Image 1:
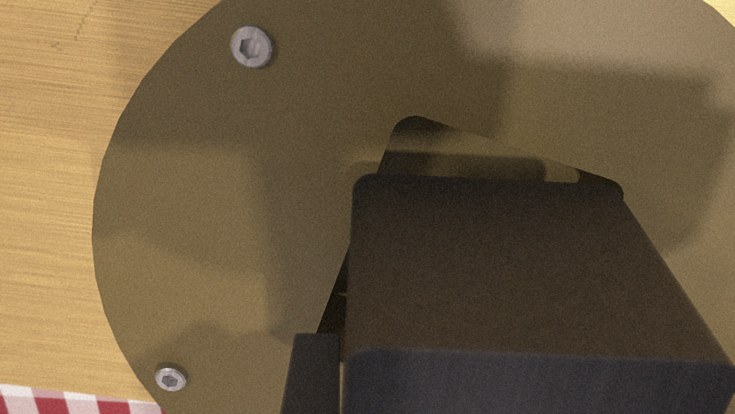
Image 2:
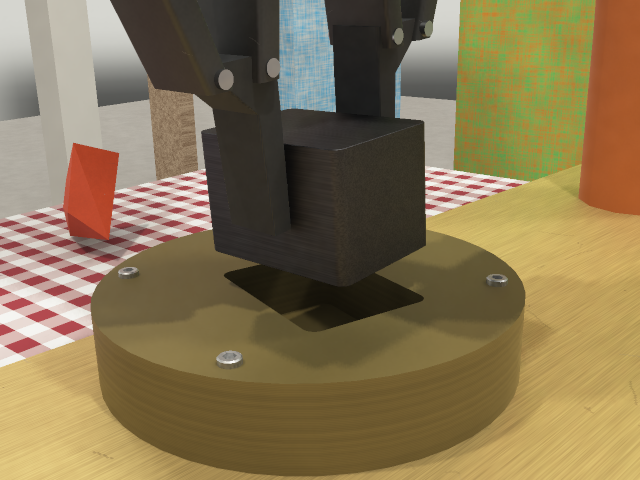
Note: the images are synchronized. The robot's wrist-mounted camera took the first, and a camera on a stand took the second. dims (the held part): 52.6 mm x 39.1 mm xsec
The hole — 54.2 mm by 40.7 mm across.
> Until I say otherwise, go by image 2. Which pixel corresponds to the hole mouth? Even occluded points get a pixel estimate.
(319, 285)

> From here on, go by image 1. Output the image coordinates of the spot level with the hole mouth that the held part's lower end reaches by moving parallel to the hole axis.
(460, 274)

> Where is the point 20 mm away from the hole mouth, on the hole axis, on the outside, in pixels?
(464, 352)

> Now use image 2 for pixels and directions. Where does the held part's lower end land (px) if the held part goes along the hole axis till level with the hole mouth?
(319, 287)

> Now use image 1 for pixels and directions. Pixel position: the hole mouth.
(455, 277)

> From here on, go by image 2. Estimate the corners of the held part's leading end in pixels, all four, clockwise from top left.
(210, 249), (298, 214), (430, 243), (344, 289)

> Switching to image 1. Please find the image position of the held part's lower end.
(466, 319)

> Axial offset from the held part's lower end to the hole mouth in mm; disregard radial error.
13 mm

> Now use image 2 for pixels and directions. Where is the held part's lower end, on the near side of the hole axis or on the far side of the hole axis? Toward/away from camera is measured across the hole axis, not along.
near side

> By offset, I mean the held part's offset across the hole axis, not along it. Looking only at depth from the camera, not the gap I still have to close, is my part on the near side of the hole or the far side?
It's on the near side.

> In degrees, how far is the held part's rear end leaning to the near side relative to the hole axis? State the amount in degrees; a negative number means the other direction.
1

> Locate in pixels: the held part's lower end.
(318, 246)

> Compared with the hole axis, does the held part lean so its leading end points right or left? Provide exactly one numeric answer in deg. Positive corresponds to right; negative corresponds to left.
3

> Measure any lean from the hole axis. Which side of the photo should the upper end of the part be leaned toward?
The right.

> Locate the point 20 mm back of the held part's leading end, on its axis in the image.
(314, 181)

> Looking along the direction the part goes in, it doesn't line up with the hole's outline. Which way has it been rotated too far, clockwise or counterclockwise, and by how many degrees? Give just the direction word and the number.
counterclockwise 15

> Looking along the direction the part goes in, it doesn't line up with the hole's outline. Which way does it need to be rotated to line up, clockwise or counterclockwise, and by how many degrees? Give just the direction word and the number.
clockwise 15

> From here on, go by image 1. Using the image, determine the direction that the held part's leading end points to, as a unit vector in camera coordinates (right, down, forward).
[0.01, -0.51, 0.86]

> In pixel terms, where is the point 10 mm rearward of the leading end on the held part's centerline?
(474, 363)

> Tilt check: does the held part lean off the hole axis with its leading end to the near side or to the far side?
near side
